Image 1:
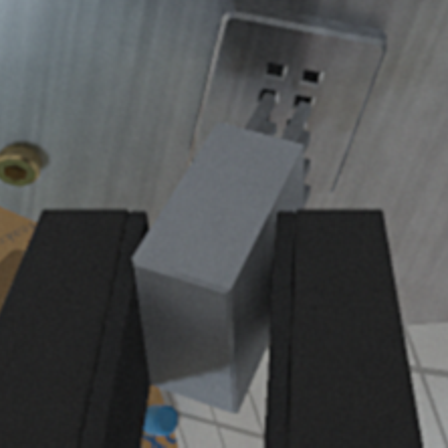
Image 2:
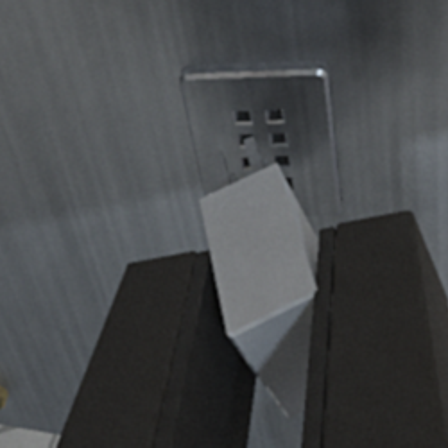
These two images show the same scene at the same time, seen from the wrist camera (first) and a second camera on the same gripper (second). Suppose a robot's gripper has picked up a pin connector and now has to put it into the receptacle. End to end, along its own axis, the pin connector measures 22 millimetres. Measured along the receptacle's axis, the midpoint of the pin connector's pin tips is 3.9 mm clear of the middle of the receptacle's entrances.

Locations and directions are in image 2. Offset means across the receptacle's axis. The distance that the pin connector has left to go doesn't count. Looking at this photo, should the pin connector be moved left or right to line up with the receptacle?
It should be moved right.
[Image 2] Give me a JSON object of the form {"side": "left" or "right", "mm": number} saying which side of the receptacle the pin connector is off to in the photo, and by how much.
{"side": "left", "mm": 0.9}
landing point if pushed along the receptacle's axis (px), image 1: (290, 113)
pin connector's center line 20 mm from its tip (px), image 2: (297, 341)
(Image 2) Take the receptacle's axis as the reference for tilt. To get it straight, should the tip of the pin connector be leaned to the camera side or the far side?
Lean it 5° to the camera side.
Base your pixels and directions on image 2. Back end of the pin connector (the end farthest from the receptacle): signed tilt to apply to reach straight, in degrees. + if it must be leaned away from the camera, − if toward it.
5°
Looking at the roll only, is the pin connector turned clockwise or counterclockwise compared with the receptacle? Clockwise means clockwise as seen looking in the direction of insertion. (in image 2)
counterclockwise
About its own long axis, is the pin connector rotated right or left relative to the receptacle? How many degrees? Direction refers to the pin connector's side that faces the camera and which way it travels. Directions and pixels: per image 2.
left, 14 deg
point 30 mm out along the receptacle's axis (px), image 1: (257, 422)
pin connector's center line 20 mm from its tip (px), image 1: (196, 320)
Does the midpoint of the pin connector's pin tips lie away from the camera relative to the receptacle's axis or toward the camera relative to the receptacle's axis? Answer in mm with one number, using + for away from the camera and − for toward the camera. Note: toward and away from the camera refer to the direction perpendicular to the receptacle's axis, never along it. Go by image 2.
0.3
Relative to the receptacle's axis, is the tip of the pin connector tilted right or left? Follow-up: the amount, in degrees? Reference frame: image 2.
left, 18 deg
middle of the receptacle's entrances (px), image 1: (281, 112)
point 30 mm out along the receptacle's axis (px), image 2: (224, 425)
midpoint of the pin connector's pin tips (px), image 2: (251, 179)
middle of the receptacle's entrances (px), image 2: (264, 151)
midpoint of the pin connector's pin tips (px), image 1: (288, 144)
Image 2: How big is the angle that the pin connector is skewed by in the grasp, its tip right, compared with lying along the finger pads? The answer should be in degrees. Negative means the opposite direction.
-19
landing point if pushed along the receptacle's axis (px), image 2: (256, 152)
